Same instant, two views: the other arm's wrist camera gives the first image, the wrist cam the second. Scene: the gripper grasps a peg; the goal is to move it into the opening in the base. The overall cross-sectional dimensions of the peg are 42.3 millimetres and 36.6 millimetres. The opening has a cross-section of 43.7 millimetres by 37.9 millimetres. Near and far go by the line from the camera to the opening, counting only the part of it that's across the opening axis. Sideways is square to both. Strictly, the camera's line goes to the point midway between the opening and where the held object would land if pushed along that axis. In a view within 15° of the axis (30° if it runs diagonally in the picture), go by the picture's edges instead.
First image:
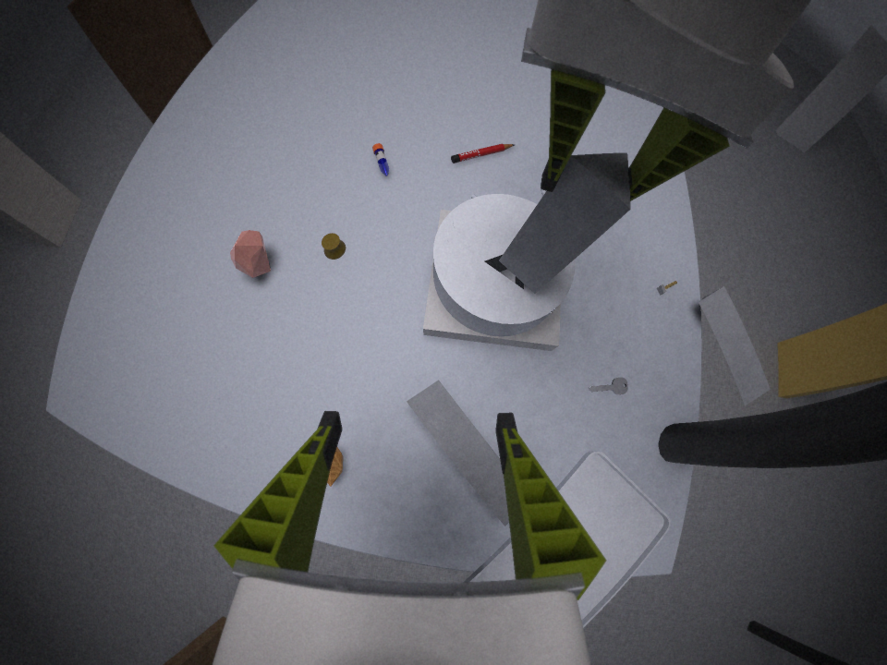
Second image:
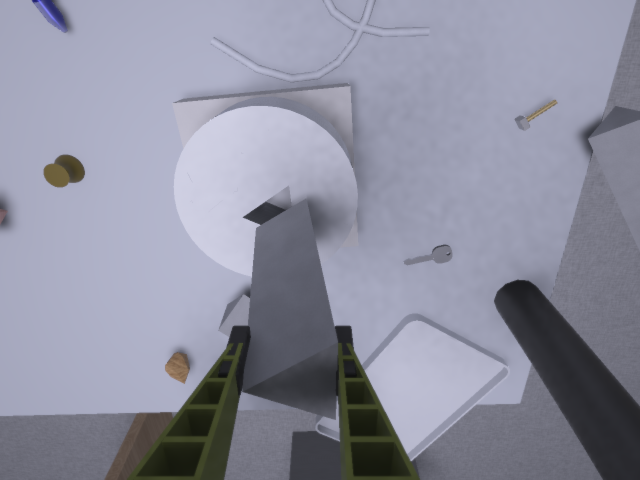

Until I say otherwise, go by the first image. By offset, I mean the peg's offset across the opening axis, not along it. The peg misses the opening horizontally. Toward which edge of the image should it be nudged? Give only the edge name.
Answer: left
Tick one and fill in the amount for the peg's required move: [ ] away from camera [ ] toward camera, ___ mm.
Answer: Away from camera, 1.4 mm
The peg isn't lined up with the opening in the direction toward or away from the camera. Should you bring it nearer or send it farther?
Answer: Farther
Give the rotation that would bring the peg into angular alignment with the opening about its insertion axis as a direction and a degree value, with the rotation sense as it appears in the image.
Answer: anticlockwise 5 deg
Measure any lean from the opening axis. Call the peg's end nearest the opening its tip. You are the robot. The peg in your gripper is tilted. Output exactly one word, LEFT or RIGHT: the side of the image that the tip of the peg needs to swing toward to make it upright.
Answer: RIGHT
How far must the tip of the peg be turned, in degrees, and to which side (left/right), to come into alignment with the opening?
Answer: 6 degrees, right
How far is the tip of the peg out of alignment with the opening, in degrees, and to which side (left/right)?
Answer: 6 degrees, left
